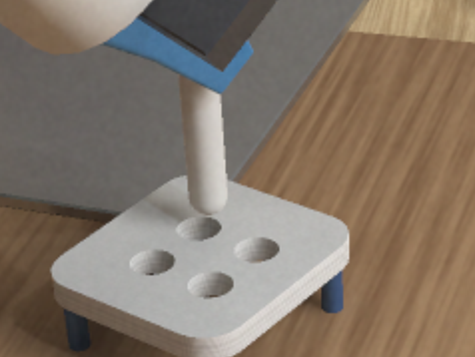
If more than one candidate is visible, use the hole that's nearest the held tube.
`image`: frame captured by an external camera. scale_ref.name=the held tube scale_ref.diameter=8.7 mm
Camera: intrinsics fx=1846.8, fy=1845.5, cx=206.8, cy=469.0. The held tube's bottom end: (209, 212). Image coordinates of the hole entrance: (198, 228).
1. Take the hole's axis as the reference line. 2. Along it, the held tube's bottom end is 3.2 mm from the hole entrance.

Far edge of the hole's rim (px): (198, 216)
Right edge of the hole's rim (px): (221, 226)
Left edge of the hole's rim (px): (176, 230)
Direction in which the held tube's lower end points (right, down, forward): [0.07, 0.77, 0.63]
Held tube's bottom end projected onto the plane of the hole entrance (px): (210, 224)
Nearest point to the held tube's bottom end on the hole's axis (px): (197, 216)
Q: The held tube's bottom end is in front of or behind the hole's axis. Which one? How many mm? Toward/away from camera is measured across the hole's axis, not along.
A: 1.4 mm behind
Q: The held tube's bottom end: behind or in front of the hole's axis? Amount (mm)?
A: 1.4 mm behind
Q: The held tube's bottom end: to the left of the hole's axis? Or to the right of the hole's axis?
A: Right
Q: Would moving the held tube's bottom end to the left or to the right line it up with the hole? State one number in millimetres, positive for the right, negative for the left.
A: -2.6
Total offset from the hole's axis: 2.9 mm
